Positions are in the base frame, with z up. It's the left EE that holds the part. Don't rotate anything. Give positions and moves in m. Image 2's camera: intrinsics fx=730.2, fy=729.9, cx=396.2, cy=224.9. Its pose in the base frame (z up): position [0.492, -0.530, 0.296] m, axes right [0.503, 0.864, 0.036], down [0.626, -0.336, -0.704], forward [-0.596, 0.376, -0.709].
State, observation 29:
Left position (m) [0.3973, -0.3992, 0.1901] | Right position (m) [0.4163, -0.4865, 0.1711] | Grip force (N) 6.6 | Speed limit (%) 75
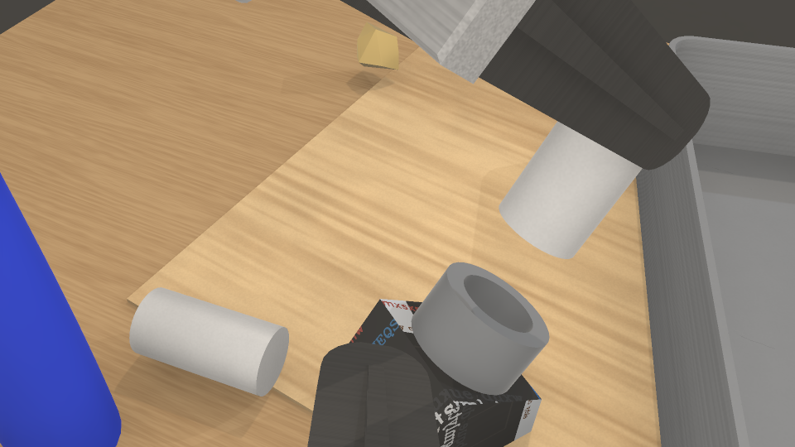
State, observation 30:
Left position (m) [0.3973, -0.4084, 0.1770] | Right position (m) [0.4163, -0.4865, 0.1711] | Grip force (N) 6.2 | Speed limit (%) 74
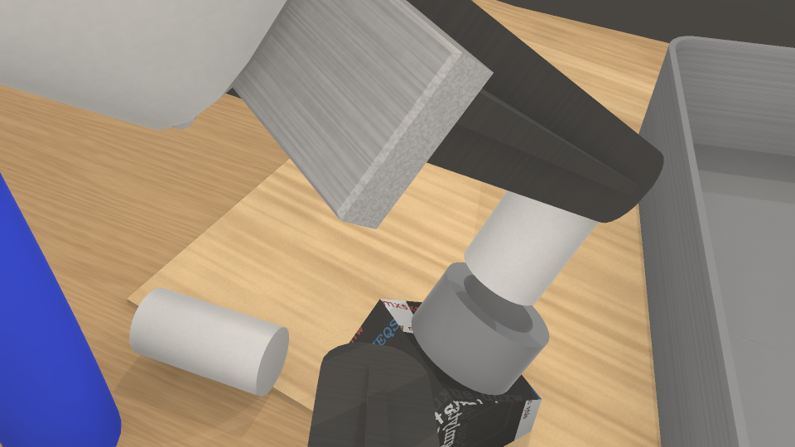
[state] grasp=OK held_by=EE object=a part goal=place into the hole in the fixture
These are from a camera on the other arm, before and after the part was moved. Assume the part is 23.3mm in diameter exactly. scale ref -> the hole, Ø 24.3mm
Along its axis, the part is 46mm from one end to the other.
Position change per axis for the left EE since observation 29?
[0.0000, -0.0092, -0.0131]
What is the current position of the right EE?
[0.4163, -0.4865, 0.1711]
